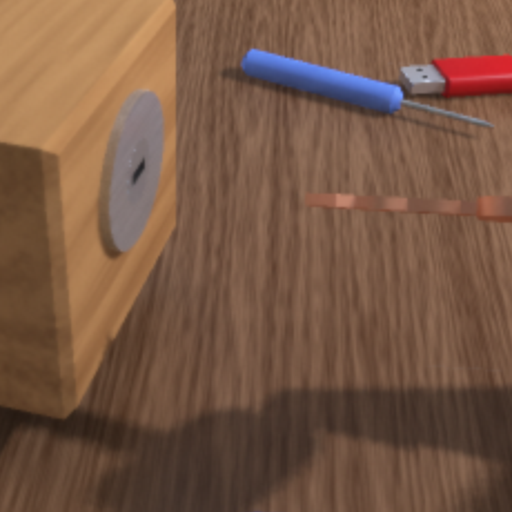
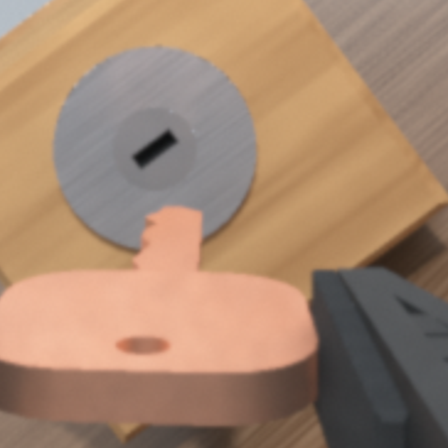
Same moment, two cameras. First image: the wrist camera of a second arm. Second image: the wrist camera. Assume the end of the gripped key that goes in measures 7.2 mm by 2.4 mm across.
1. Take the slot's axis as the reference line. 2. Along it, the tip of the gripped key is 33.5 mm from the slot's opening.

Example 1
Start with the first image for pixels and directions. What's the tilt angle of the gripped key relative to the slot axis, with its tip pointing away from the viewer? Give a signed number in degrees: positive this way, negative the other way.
4
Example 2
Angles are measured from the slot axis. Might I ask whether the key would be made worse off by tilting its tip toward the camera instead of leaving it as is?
No
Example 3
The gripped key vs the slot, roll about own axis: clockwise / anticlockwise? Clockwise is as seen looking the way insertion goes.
Clockwise
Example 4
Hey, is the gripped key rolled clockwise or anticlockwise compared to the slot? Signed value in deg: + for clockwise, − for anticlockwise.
37
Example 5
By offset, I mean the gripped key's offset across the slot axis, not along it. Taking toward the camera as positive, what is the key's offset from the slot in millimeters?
-1.7 mm
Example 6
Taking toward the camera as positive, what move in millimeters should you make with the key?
1.7 mm
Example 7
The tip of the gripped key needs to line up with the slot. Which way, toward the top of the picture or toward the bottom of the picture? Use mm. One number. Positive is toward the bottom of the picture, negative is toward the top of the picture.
0.1
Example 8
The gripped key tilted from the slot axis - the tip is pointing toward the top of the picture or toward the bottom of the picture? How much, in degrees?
7° down
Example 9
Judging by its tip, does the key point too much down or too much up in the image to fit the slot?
down
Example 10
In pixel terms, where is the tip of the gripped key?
(306, 199)
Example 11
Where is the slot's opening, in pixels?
(138, 171)
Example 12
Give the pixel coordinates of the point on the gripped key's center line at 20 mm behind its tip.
(410, 205)
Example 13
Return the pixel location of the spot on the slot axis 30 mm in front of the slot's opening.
(287, 197)
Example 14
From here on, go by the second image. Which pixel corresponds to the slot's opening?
(154, 149)
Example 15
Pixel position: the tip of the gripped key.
(172, 216)
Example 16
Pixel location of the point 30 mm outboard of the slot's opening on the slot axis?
(158, 209)
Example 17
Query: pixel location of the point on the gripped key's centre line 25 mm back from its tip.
(162, 269)
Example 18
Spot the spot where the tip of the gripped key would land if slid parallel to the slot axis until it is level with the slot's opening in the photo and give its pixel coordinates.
(165, 147)
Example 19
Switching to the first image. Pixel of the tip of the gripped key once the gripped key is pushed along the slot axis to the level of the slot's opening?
(141, 171)
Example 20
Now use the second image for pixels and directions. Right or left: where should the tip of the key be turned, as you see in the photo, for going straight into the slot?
left
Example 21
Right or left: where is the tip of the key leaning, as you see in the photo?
right
